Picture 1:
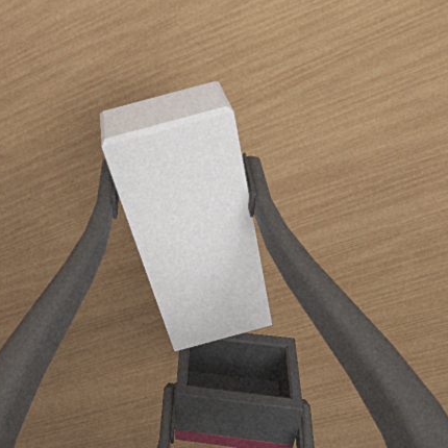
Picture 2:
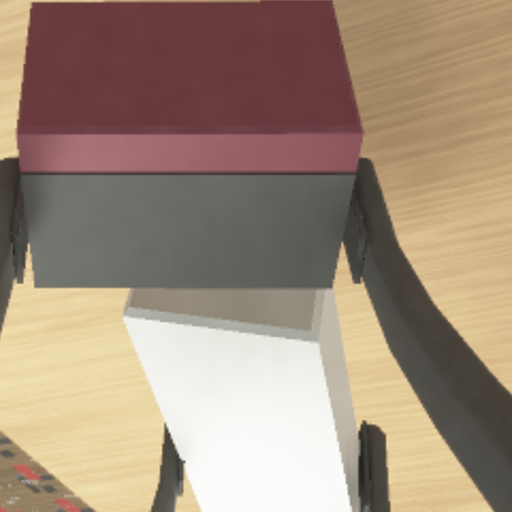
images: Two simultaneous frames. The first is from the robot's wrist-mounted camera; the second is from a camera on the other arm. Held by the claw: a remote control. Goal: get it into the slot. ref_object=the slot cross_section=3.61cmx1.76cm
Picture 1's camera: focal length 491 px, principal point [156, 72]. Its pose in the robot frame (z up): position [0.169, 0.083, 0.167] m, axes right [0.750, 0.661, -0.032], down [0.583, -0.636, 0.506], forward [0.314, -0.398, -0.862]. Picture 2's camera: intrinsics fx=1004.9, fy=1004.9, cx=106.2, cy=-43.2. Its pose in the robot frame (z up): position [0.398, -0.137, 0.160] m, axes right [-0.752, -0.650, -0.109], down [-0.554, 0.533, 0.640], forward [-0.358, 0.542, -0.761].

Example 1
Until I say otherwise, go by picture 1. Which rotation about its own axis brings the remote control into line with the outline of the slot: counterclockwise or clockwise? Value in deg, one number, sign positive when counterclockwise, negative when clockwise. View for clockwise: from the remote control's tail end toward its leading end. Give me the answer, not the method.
-15
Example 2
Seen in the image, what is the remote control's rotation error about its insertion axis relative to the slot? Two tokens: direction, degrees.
anticlockwise 15
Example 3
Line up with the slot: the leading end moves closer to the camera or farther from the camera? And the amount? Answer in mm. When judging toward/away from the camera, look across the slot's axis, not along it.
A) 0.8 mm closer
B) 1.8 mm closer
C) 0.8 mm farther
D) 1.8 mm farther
B
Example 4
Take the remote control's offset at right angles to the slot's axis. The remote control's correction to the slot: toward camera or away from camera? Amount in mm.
Toward camera, 1.8 mm.
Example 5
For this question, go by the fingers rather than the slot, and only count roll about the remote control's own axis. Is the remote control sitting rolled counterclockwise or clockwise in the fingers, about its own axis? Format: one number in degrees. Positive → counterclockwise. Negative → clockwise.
7
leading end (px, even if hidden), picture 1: [218, 319]
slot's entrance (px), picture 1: [237, 364]
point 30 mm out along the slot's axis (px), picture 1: [244, 315]
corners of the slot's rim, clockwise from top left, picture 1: [190, 335], [285, 346], [290, 396], [187, 383]
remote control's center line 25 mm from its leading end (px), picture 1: [206, 273]
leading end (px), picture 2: [223, 284]
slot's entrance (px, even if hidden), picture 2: [179, 219]
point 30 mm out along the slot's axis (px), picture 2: [176, 323]
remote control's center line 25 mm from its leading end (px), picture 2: [245, 358]
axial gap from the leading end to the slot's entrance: 22.1 mm
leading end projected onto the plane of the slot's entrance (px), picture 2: [230, 205]
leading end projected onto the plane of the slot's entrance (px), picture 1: [215, 354]
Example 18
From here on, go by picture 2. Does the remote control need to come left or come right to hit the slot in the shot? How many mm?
Left, 7.9 mm
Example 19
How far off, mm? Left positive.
-7.9 mm
